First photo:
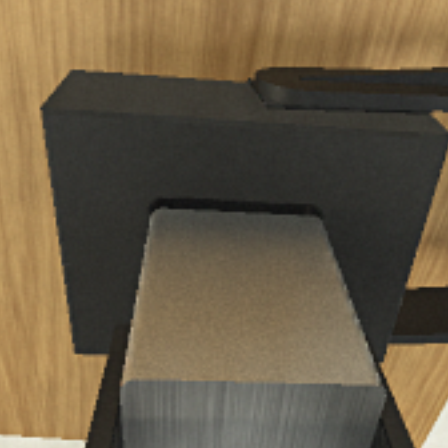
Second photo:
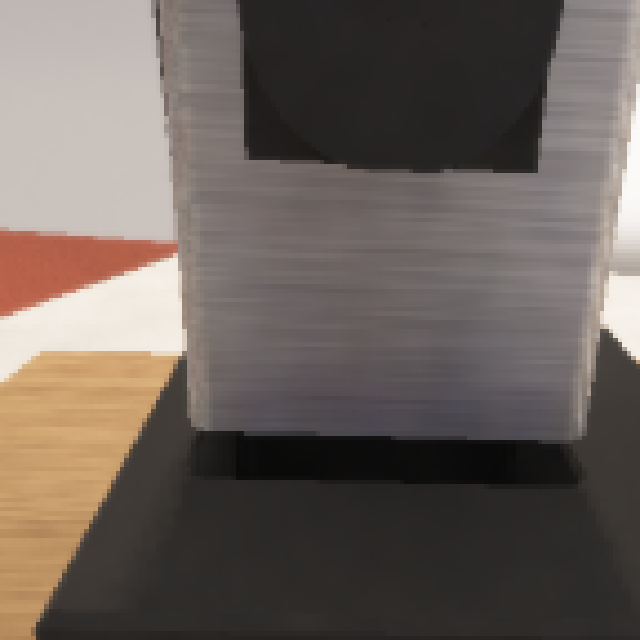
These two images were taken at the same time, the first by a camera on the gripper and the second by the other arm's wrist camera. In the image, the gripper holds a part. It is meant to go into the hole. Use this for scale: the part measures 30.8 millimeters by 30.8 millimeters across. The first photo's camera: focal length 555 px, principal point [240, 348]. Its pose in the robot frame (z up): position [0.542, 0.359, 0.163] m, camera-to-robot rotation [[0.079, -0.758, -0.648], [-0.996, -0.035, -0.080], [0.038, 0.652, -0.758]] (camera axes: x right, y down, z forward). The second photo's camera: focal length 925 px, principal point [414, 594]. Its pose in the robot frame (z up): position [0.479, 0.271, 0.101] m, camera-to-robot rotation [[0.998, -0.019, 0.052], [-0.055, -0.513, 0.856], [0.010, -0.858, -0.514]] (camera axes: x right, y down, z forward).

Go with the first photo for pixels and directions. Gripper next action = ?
It's lined up and straight, so slide it straight in.
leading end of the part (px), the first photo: [232, 287]
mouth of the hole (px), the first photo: [232, 277]
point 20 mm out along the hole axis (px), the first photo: [236, 339]
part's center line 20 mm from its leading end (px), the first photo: [237, 352]
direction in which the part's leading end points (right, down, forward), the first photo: [-0.05, -0.62, 0.78]
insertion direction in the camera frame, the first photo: [-0.05, -0.62, 0.78]
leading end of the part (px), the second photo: [385, 372]
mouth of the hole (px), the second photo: [383, 410]
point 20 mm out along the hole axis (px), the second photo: [392, 175]
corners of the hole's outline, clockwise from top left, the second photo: [233, 354], [523, 364], [584, 485], [187, 474]
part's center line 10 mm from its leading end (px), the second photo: [389, 257]
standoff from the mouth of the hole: 4 mm
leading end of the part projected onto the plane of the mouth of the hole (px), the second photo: [383, 410]
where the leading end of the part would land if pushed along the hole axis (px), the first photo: [232, 277]
